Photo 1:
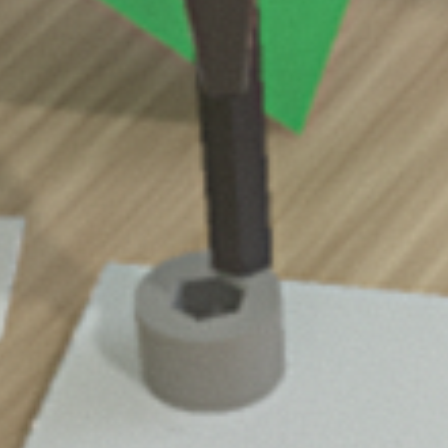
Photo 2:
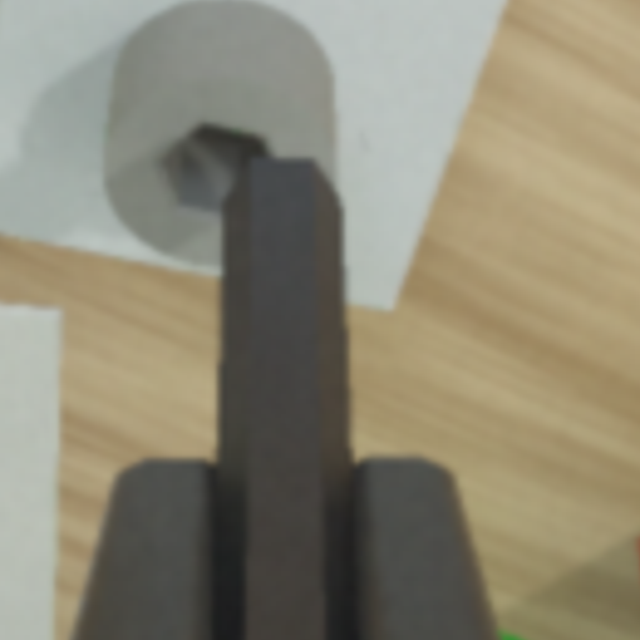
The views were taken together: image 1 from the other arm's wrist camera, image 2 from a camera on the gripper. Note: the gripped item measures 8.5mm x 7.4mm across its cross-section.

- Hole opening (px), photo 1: (207, 295)
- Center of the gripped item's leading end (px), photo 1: (241, 260)
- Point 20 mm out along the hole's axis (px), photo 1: (195, 158)
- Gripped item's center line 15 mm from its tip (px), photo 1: (234, 155)
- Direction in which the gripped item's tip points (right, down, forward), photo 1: [-0.02, 0.75, 0.67]
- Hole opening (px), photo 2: (219, 175)
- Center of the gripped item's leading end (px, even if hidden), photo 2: (282, 195)
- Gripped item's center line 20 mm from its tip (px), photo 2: (283, 379)
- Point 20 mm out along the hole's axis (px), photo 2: (213, 348)
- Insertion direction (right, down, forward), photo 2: [-0.01, -0.60, 0.80]
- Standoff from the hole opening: 8.5 mm
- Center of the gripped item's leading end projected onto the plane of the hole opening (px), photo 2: (282, 126)
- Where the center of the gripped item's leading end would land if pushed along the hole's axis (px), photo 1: (246, 317)

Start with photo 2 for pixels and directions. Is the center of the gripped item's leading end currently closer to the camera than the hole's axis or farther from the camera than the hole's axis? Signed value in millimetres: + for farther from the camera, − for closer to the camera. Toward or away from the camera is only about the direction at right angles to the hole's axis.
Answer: -4.6

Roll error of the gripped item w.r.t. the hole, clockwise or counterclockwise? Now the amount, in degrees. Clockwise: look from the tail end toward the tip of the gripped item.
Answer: 15 degrees counterclockwise
